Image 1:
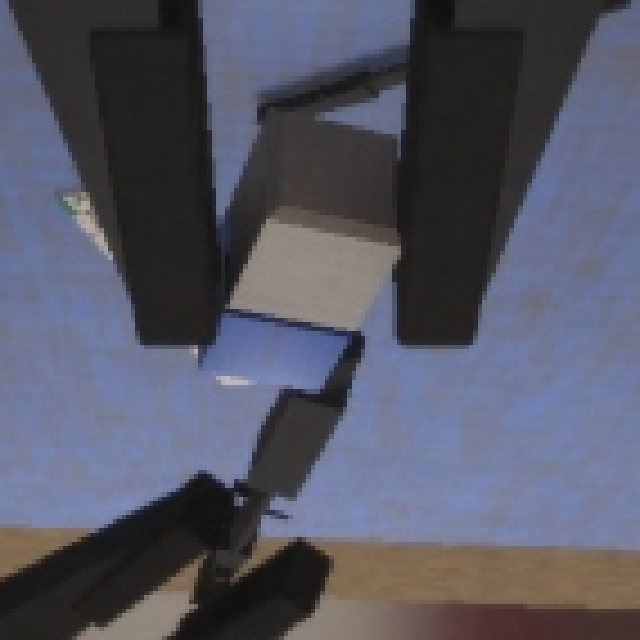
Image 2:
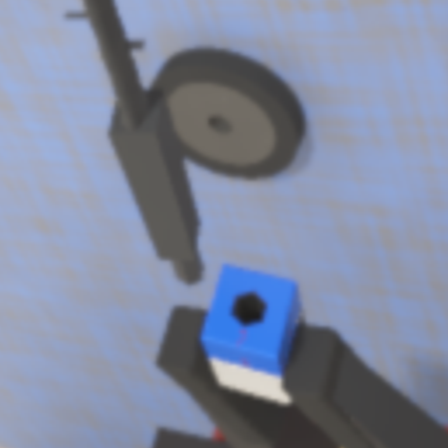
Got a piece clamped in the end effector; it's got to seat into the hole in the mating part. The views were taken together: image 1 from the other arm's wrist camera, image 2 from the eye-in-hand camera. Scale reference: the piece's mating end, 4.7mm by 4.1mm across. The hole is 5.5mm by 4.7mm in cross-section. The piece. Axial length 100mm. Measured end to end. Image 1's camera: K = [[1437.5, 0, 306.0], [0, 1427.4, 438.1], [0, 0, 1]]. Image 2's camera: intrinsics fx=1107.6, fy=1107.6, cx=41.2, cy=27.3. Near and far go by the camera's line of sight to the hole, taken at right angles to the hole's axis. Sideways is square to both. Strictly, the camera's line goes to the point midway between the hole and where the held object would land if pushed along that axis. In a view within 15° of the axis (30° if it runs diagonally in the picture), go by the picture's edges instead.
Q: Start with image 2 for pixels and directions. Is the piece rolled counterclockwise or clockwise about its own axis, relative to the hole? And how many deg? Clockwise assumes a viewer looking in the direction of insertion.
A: Hard to tell from this view: probably between 4 deg clockwise and 23 deg counterclockwise. A closer look or another angle would help.

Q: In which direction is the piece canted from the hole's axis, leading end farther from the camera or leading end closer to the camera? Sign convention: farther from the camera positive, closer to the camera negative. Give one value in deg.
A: -13

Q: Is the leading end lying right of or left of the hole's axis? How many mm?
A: Left, 6.6 mm

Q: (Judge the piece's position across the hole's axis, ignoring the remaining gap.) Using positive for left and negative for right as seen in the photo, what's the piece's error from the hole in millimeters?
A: +6.6 mm

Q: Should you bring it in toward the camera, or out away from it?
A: In toward the camera

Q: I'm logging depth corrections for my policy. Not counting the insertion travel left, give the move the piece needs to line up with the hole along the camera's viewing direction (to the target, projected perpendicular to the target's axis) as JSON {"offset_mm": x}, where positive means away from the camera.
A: {"offset_mm": -7.3}
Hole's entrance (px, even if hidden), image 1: (258, 330)
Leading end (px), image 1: (345, 341)
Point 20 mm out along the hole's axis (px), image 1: (207, 435)
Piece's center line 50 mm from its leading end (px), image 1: (261, 494)
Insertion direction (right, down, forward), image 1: [0.30, -0.51, -0.81]
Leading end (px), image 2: (191, 274)
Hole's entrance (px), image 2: (248, 308)
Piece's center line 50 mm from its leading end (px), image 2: (114, 47)
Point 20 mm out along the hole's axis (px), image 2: (232, 256)
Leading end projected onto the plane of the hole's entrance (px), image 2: (193, 279)
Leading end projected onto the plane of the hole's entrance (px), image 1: (352, 329)

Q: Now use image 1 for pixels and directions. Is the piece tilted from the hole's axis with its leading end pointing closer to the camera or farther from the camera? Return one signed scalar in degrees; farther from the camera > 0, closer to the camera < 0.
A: -13

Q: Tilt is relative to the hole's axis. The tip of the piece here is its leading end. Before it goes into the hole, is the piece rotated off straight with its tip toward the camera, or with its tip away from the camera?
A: It's rotated with its tip toward the camera.

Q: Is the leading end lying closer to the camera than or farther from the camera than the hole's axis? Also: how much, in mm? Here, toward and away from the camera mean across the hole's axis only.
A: Farther, 5.8 mm
